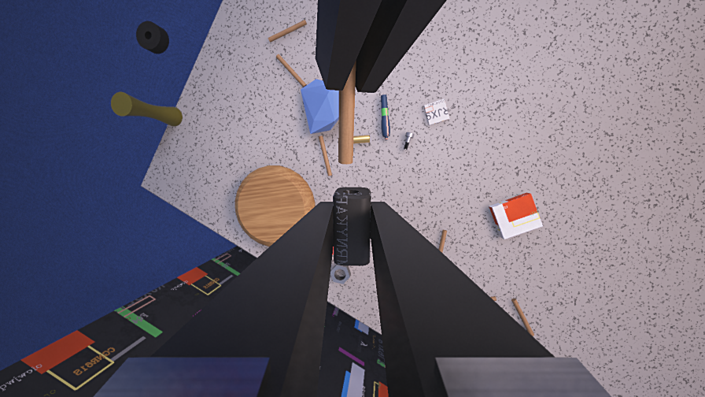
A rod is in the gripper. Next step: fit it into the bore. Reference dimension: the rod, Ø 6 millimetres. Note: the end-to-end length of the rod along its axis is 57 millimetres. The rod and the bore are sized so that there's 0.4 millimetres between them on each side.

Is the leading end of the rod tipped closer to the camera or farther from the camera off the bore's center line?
Farther
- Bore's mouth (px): (350, 191)
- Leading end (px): (345, 161)
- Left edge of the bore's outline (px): (342, 191)
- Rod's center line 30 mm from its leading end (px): (347, 83)
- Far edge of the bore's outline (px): (350, 190)
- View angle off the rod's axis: 70°
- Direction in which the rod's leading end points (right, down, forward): [-0.03, 0.88, 0.47]
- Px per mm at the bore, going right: 2.4
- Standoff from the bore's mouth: 12.6 mm
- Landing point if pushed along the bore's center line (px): (345, 191)
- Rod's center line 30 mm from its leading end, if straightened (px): (345, 84)
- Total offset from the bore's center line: 2.2 mm
